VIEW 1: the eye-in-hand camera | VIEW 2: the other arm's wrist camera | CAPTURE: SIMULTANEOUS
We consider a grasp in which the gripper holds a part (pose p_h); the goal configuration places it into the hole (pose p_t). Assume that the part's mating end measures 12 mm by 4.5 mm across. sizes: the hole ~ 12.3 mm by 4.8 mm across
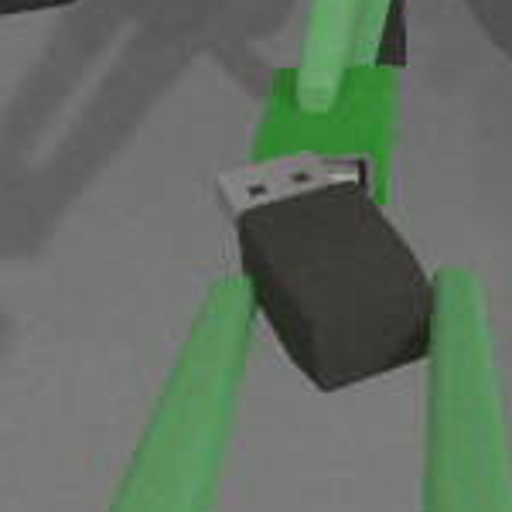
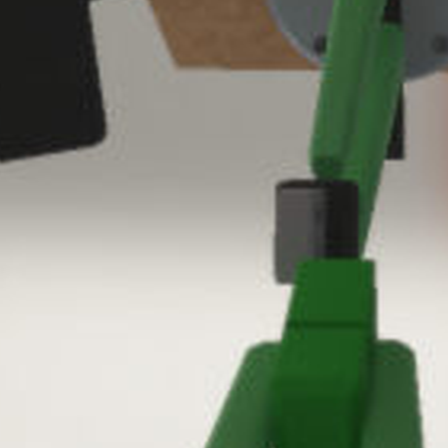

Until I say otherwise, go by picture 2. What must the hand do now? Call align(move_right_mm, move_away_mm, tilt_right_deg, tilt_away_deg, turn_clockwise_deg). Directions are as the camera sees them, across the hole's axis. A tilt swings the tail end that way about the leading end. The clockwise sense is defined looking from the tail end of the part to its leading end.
align(7.5, 3.5, -8, -26, 0)

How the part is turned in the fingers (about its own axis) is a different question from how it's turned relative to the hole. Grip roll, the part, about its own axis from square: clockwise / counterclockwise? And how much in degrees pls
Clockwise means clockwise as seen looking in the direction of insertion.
clockwise, 0.6 degrees
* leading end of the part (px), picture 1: [264, 176]
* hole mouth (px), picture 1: [319, 176]
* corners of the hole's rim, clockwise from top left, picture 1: [270, 161], [366, 159], [368, 191], [273, 193]
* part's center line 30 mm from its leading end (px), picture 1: [363, 319]
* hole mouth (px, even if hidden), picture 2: [339, 319]
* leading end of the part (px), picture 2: [293, 237]
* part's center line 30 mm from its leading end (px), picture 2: [327, 227]
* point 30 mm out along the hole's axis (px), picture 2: [358, 200]
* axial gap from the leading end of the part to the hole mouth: 10.9 mm
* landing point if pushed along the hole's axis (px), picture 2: [282, 283]
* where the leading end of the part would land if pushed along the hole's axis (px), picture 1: [276, 132]

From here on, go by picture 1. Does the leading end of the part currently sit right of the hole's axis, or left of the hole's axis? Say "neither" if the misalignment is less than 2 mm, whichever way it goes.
left

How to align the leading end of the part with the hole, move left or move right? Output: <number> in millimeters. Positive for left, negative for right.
-6.6
